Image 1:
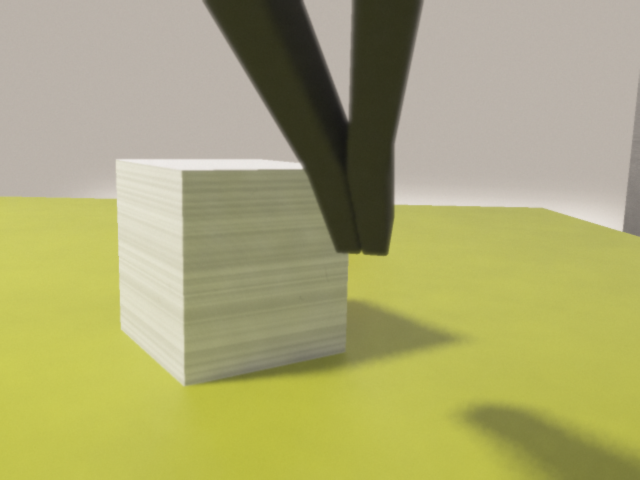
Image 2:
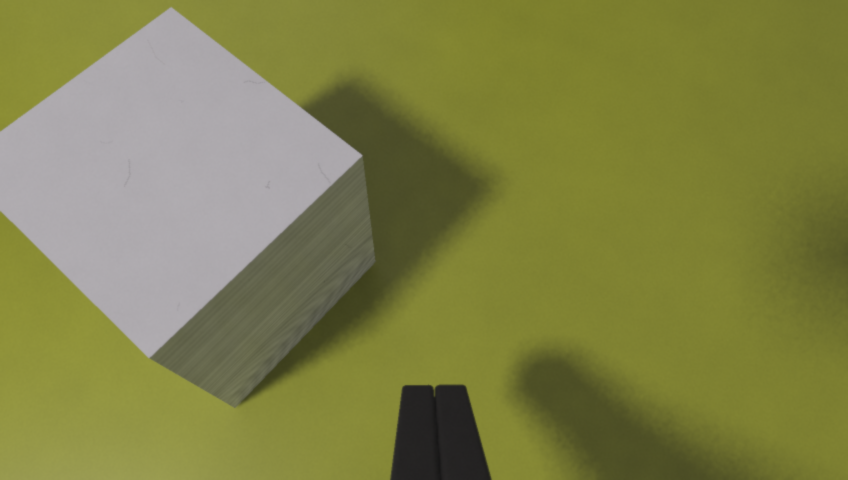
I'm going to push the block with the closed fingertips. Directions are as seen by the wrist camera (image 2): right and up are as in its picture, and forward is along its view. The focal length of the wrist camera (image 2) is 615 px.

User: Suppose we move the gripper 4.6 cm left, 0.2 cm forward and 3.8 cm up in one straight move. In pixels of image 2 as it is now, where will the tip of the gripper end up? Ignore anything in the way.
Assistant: (202, 216)

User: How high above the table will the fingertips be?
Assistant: 6.1 cm

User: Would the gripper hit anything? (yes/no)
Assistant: yes

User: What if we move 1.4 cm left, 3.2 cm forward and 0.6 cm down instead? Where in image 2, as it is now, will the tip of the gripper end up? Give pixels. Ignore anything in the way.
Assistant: (375, 397)

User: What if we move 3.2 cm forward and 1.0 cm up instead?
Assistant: (431, 336)

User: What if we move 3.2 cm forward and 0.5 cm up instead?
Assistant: (431, 355)

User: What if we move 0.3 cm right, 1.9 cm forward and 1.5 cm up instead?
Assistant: (447, 323)

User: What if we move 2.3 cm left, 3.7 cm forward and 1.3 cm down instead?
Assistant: (343, 422)
